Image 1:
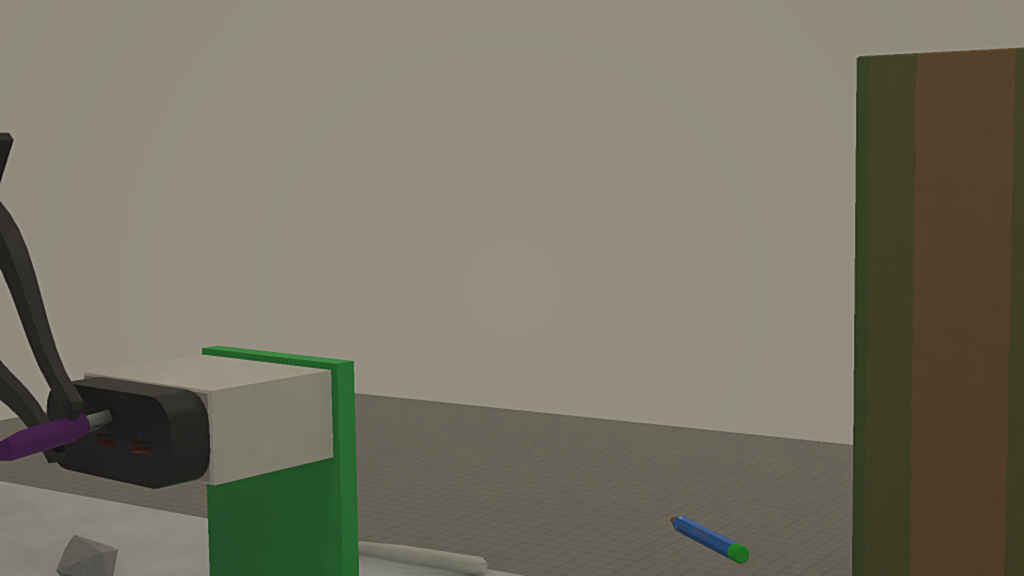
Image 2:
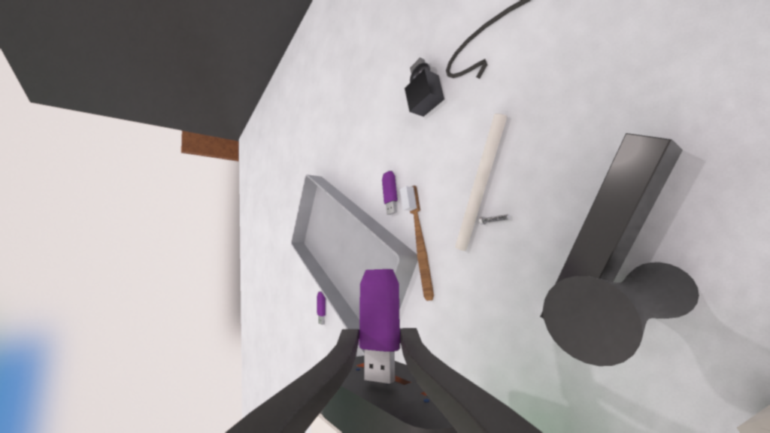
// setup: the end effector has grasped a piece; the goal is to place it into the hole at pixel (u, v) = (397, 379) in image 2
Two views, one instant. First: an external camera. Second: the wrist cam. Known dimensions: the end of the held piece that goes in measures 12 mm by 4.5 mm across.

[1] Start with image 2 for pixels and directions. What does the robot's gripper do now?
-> Tilt the piece's back end 3° left and 5° to the near side, pivoting on its tip. Twist it 25° clockwise, as seen from its back end. Move the piece 7.4 mm right and 4.4 mm to the far side. Then slide it straight in.
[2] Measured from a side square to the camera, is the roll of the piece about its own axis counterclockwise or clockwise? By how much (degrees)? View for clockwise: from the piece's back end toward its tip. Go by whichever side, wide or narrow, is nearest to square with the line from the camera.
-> clockwise, 29°
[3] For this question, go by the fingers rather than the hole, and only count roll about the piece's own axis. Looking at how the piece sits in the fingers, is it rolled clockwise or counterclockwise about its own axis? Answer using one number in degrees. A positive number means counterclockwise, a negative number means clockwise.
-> -29
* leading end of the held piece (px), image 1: (103, 419)
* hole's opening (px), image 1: (106, 440)
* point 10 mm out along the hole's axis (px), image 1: (83, 444)
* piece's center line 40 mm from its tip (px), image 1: (12, 446)
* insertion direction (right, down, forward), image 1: [0.63, -0.08, 0.77]
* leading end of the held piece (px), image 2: (379, 380)
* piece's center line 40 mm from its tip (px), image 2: (379, 280)
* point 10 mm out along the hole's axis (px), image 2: (396, 354)
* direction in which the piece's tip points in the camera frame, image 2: [0.01, 0.97, -0.22]
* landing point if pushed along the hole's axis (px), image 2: (379, 385)
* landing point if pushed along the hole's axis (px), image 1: (106, 419)
